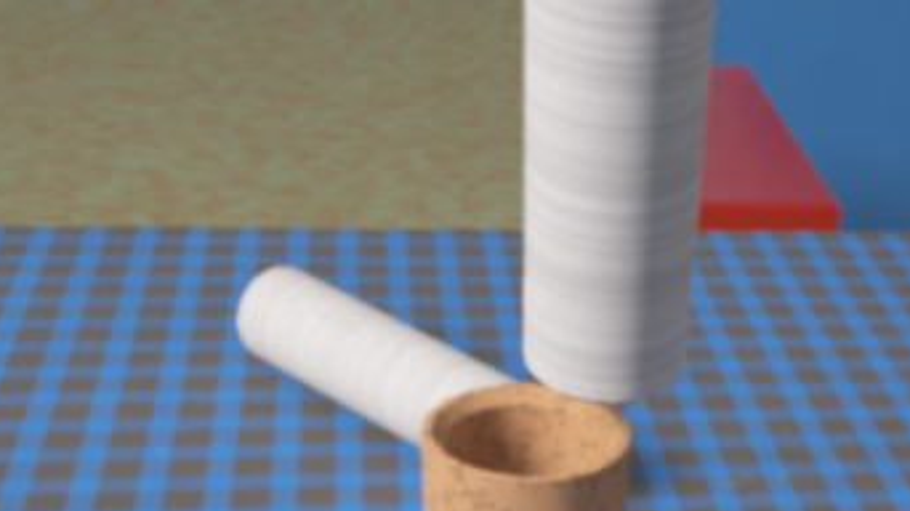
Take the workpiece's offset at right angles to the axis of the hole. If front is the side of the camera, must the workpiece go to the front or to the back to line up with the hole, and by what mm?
To the front, 6.0 mm.
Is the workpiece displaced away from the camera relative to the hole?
Yes
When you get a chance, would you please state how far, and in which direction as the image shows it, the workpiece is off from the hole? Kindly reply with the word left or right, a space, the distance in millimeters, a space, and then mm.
right 11.6 mm
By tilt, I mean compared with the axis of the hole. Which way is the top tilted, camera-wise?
Toward the camera.
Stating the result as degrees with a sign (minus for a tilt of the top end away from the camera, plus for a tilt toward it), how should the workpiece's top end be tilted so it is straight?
-8°
